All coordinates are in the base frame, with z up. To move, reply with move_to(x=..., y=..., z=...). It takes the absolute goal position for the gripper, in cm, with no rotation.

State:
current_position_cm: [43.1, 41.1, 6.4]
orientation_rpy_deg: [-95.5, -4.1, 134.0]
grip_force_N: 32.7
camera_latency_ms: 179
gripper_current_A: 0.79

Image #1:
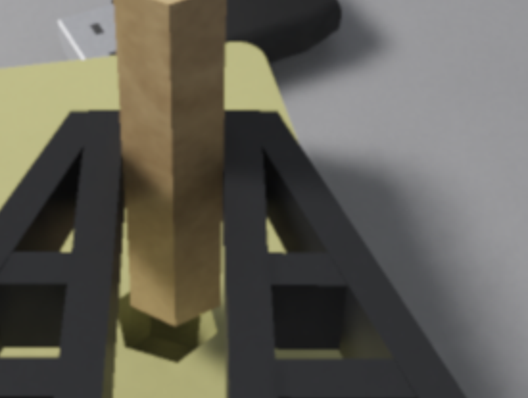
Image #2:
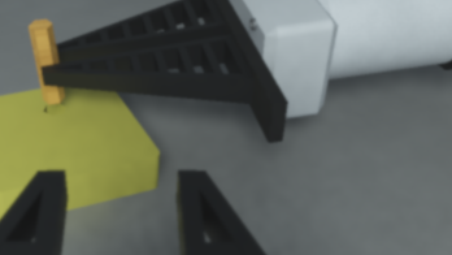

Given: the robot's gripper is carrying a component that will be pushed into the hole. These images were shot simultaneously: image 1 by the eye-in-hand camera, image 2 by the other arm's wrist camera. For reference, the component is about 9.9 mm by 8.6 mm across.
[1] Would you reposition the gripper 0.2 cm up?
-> move_to(x=43.1, y=41.1, z=6.6)
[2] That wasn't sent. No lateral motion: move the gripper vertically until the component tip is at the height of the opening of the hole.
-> move_to(x=43.1, y=41.1, z=5.9)
